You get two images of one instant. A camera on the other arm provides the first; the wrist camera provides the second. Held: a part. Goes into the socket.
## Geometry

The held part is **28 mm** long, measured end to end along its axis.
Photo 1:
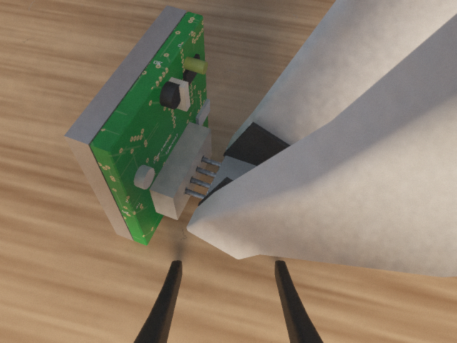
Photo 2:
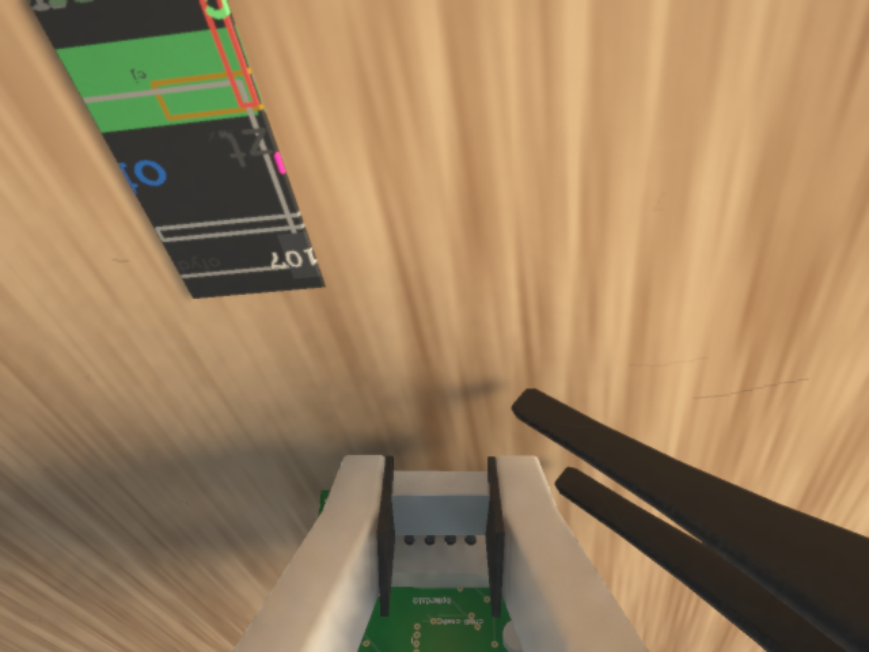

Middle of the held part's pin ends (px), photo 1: (194, 174)
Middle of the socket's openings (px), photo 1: (194, 174)
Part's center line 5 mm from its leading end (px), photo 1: (207, 179)
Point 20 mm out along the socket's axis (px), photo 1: (244, 192)
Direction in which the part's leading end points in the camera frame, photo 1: [-0.93, -0.32, 0.19]
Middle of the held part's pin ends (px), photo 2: (440, 538)
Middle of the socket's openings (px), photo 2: (440, 539)
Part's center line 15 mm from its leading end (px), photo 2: (440, 509)
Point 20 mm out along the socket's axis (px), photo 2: (440, 500)
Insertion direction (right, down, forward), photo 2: [0.00, 0.67, 0.75]
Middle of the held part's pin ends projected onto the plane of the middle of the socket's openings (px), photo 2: (440, 538)
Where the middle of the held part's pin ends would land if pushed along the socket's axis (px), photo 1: (194, 174)
